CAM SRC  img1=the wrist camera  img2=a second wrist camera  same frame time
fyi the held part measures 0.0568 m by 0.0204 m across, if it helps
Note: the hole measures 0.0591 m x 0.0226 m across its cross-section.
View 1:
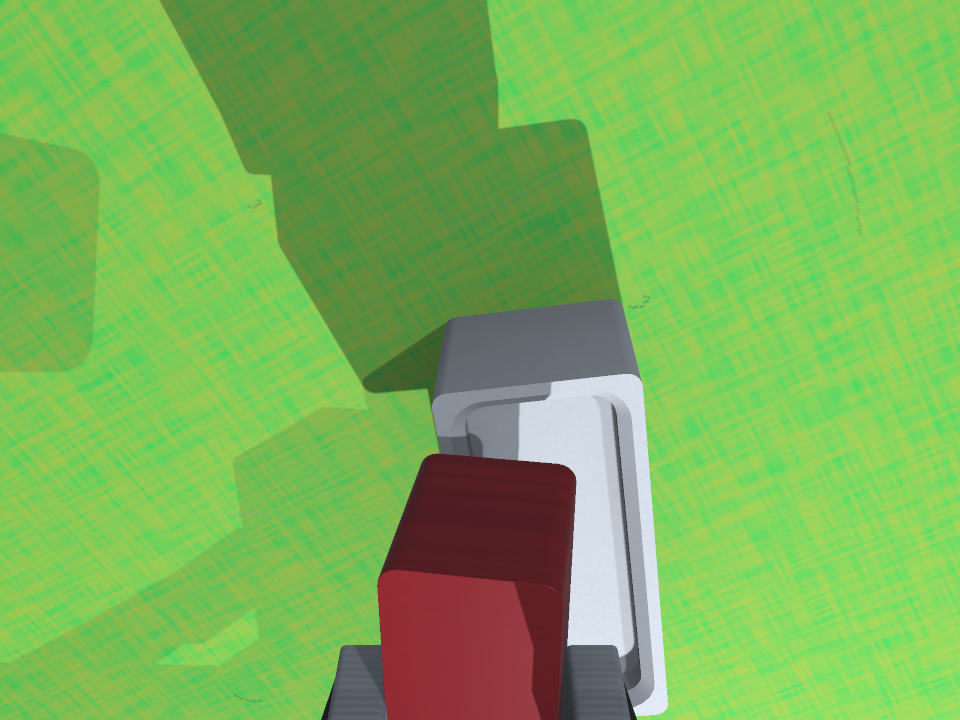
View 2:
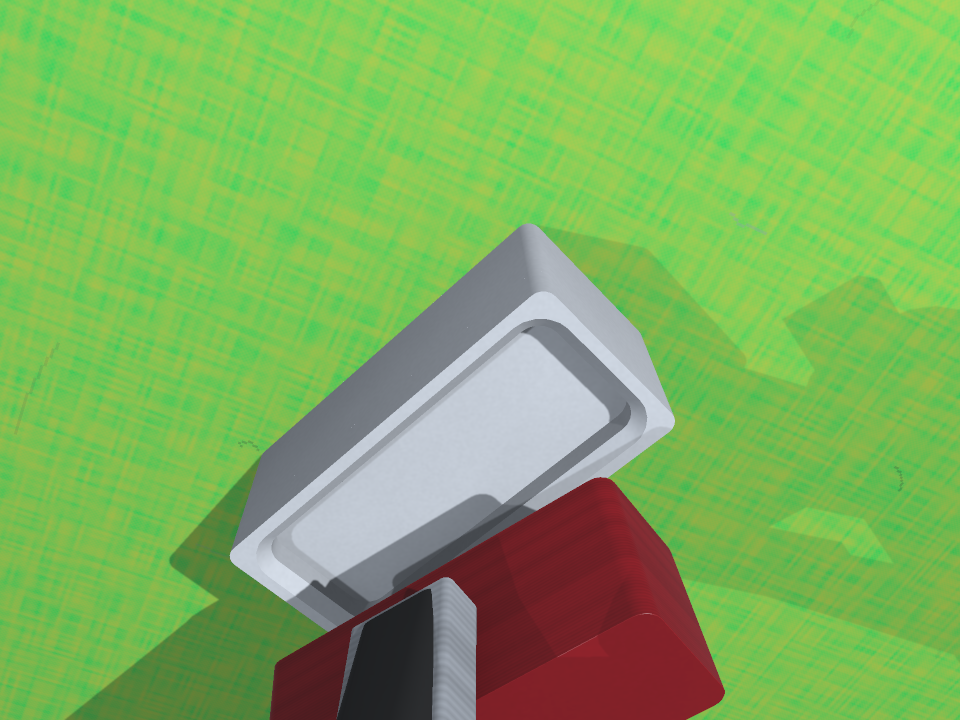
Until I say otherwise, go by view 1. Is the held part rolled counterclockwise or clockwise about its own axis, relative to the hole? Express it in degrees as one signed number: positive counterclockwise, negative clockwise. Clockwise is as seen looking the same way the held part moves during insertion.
-8
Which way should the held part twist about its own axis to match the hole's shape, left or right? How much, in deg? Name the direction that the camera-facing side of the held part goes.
left, 8°
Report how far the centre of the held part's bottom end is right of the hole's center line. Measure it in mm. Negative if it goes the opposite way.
-9.6
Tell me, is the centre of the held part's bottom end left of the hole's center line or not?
yes
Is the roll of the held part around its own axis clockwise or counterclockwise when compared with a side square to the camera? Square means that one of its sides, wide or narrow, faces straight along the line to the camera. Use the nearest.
counterclockwise
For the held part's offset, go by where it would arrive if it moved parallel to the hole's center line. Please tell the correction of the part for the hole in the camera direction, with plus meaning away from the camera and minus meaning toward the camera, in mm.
+2.9 mm
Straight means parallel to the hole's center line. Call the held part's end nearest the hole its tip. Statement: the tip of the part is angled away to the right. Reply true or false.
true
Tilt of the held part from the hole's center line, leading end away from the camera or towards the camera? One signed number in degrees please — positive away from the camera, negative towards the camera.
-1
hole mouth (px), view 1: (559, 568)
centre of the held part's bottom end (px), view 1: (496, 625)
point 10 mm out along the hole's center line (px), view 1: (562, 612)
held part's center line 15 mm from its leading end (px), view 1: (480, 708)
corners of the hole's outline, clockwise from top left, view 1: (460, 416), (615, 399), (644, 698), (512, 708)
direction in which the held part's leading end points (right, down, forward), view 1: [0.15, -0.45, 0.88]
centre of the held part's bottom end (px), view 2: (469, 613)
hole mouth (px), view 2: (444, 492)
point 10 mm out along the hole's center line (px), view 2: (444, 534)
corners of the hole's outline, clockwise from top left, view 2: (259, 557), (541, 322), (643, 422), (364, 633)
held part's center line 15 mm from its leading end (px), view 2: (481, 703)
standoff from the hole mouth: 15.9 mm
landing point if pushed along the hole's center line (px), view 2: (468, 540)
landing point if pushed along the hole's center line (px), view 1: (498, 554)
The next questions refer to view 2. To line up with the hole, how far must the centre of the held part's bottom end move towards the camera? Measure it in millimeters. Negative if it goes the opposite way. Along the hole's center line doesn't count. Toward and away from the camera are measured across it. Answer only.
9.4
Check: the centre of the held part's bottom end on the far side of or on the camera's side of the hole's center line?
far side
